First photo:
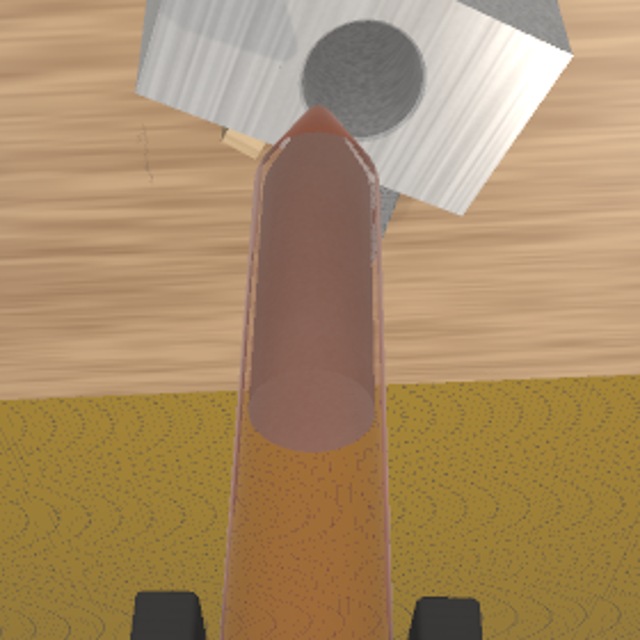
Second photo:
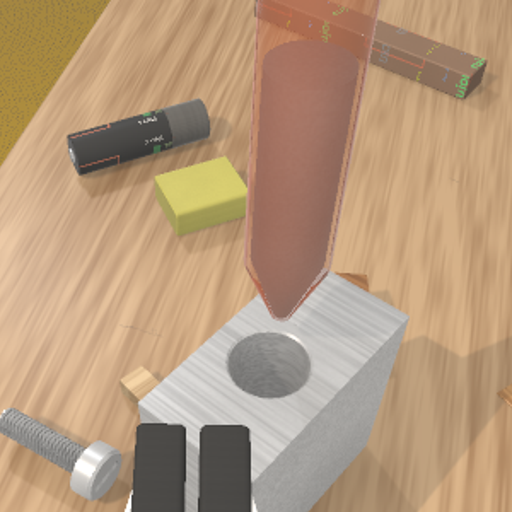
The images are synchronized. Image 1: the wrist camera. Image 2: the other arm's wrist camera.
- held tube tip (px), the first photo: (318, 119)
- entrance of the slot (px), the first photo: (362, 84)
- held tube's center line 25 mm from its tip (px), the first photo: (316, 216)
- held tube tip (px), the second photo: (280, 314)
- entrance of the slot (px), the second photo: (269, 362)
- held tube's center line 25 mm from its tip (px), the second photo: (289, 237)
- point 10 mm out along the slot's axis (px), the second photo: (271, 338)
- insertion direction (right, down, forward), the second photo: [0.03, 0.55, 0.83]
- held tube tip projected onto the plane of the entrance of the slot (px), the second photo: (278, 339)
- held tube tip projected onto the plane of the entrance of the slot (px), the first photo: (316, 84)
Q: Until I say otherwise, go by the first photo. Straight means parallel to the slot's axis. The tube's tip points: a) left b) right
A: b
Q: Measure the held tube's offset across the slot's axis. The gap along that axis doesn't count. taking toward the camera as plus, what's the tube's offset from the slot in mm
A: +1 mm
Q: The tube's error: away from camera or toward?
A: Toward the camera.
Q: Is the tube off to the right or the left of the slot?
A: It's off to the left.
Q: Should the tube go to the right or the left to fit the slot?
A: It should go to the right.
